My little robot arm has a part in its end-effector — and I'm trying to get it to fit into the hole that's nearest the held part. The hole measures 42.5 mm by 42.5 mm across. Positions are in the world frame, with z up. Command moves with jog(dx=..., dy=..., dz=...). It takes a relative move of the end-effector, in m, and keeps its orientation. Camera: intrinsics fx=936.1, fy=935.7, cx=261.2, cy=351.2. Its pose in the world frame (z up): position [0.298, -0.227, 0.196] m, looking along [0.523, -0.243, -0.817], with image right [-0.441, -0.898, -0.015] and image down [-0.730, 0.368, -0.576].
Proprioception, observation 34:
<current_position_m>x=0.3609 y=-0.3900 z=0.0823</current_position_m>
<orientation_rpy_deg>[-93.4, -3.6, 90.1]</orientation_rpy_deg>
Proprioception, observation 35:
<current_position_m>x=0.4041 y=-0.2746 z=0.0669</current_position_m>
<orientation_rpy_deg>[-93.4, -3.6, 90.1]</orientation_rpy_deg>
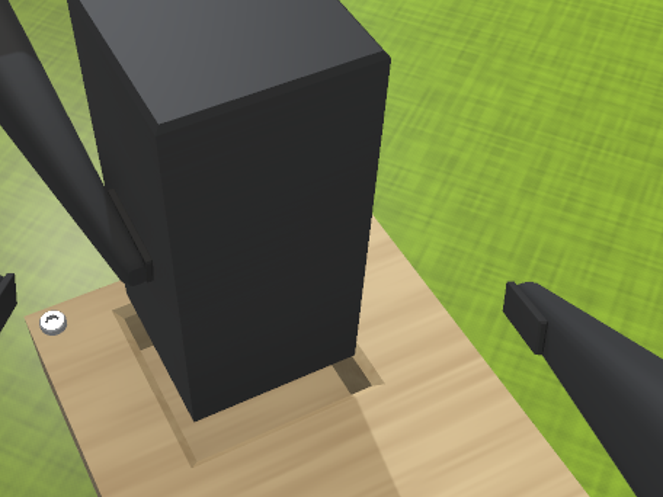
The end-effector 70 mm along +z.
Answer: jog(dx=0.0000, dy=0.0000, dz=0.0700)

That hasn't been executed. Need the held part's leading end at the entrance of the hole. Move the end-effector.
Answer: jog(dx=0.0002, dy=-0.0013, dz=-0.0085)

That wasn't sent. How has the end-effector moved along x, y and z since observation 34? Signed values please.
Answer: x=0.0432 y=0.1154 z=-0.0154
